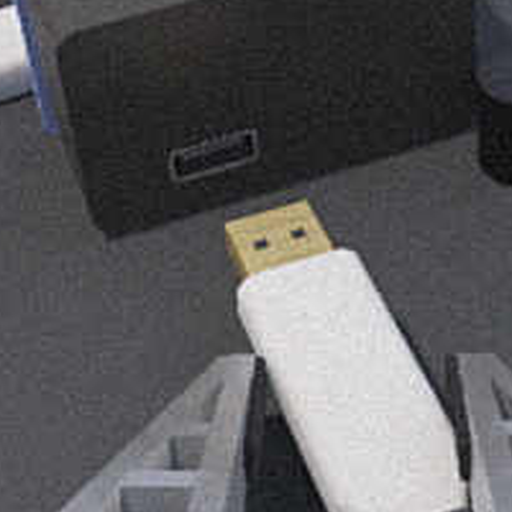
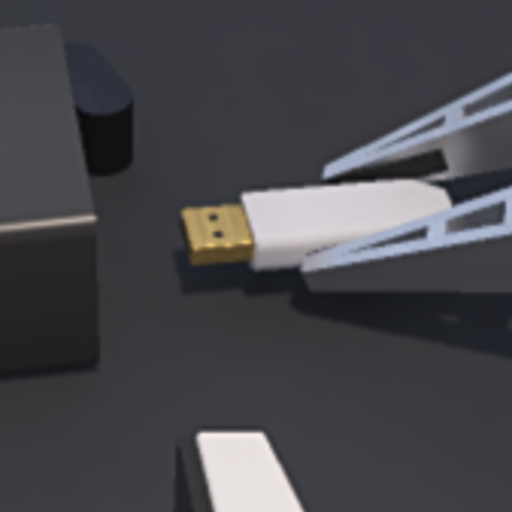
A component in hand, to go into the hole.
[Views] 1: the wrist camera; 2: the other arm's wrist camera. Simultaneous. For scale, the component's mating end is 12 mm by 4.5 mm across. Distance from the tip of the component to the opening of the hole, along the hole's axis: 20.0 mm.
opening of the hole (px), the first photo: [214, 156]
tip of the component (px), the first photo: [266, 222]
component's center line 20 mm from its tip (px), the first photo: [318, 326]
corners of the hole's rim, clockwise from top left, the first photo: [171, 155], [252, 131], [255, 157], [175, 181]
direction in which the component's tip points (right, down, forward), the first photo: [-0.35, -0.59, 0.73]
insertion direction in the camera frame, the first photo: [-0.34, -0.56, 0.76]
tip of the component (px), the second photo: [186, 237]
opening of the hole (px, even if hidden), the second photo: [86, 267]
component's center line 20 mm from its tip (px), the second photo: [286, 228]
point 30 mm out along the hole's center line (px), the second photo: [237, 250]
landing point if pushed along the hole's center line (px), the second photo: [85, 248]
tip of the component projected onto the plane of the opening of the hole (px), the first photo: [222, 136]

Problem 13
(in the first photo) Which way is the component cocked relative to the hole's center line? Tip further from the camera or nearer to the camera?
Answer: nearer

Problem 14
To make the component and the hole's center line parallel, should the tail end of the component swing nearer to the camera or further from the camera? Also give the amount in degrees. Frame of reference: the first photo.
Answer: 2° nearer

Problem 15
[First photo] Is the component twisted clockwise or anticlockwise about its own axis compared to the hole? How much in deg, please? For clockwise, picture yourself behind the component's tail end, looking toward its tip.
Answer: 2° clockwise

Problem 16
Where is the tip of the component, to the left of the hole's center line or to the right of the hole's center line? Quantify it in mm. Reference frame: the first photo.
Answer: 2.5 mm right

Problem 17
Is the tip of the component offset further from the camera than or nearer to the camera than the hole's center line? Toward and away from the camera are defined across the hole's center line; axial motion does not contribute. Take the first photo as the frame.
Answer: nearer

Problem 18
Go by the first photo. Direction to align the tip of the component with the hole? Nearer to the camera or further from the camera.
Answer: further

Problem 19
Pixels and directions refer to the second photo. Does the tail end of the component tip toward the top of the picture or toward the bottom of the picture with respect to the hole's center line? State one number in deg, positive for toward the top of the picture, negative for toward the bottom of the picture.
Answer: -1
